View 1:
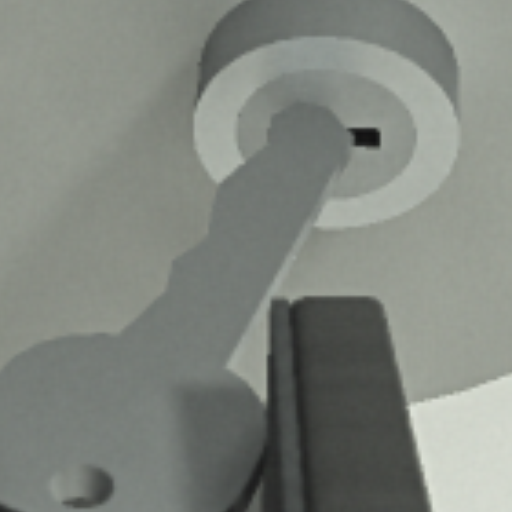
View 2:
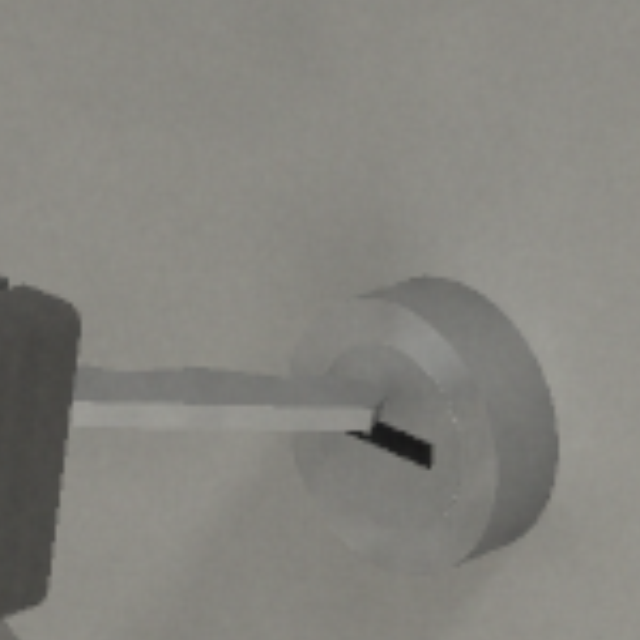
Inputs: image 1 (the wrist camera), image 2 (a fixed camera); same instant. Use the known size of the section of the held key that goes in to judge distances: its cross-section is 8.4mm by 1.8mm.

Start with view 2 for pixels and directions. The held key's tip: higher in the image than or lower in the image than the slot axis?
Higher

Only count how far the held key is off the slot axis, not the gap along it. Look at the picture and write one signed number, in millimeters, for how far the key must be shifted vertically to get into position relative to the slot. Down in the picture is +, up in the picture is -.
+3 mm

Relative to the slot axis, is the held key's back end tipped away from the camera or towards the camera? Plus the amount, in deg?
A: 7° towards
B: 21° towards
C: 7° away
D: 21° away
C

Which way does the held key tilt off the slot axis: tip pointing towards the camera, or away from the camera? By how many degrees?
7° towards

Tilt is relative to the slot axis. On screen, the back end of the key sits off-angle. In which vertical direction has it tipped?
Up

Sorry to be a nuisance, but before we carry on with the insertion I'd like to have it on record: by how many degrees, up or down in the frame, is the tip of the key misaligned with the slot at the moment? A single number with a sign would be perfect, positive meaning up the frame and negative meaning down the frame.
-18°
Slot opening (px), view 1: (325, 135)
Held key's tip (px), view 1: (312, 114)
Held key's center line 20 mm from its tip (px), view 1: (229, 254)
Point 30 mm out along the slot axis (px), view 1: (309, 434)
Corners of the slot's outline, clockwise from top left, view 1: (270, 123), (381, 128), (380, 147), (270, 142)
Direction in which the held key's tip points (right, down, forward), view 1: [0.36, -0.46, 0.81]
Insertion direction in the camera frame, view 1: [0.09, -0.65, 0.75]
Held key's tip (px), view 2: (374, 399)
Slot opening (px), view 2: (389, 438)
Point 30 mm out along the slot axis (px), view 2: (88, 551)
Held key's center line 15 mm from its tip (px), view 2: (199, 395)
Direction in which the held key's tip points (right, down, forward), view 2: [0.78, -0.03, 0.63]
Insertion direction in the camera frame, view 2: [0.63, -0.31, 0.71]
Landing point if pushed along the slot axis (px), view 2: (380, 397)
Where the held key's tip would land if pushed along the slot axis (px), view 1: (312, 108)
